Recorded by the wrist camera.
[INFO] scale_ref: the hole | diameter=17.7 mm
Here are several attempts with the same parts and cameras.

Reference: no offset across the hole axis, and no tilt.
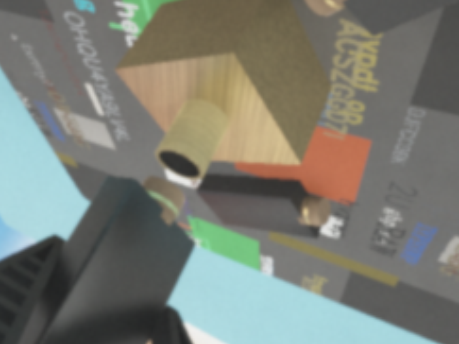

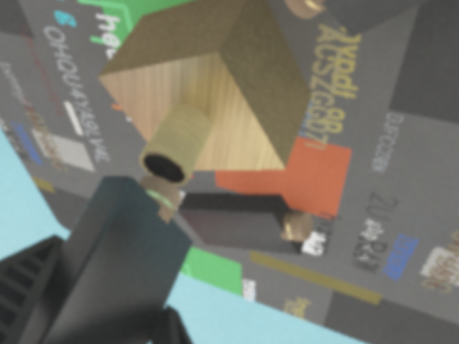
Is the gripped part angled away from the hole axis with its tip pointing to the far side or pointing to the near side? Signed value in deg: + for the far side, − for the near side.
-3
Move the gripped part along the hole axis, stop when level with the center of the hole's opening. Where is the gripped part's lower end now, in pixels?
[168, 175]

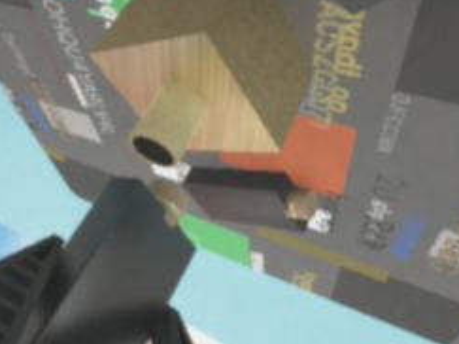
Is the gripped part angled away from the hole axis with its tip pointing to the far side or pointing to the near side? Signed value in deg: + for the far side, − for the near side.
2
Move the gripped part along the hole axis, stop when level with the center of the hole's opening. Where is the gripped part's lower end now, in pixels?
[177, 176]

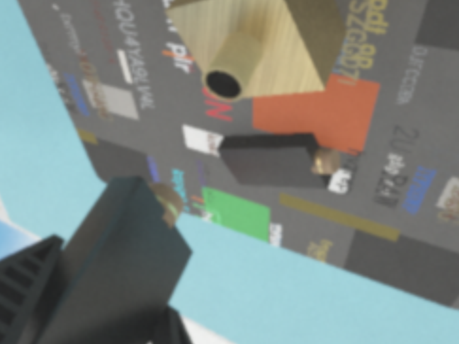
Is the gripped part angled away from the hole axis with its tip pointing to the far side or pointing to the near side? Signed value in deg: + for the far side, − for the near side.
8
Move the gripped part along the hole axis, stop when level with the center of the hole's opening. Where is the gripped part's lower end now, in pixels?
[225, 87]
